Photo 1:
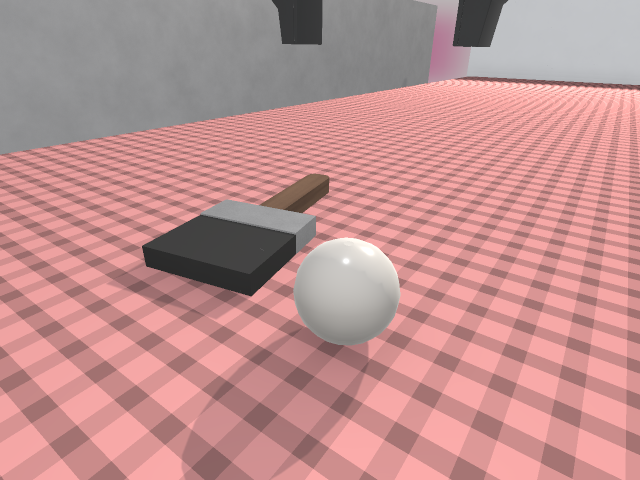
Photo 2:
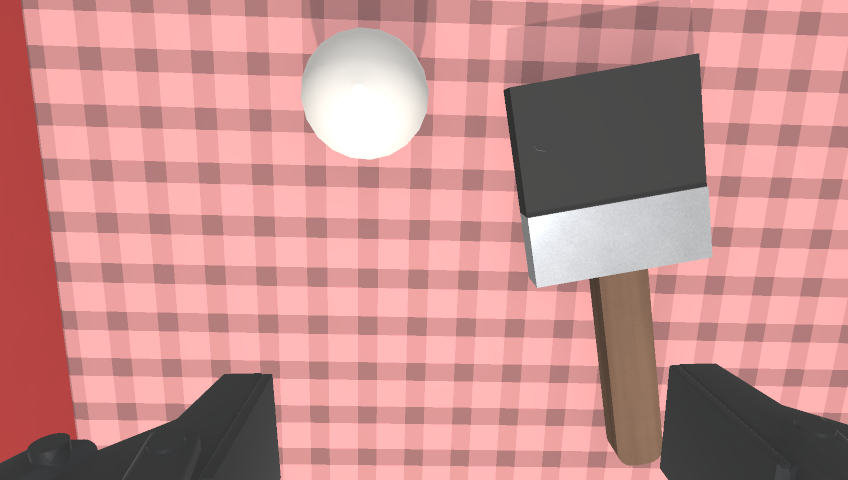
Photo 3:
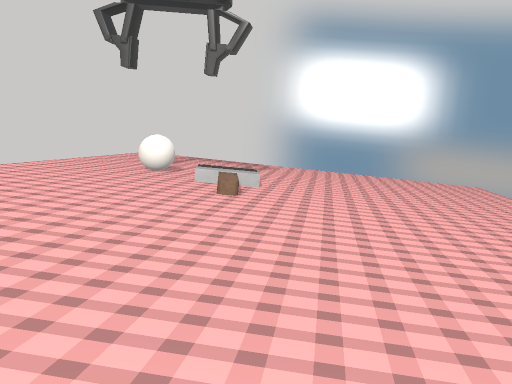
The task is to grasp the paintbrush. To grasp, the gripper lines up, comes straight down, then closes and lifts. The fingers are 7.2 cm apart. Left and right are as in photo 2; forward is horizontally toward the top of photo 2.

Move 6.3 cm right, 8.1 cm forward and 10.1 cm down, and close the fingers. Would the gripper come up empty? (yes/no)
yes
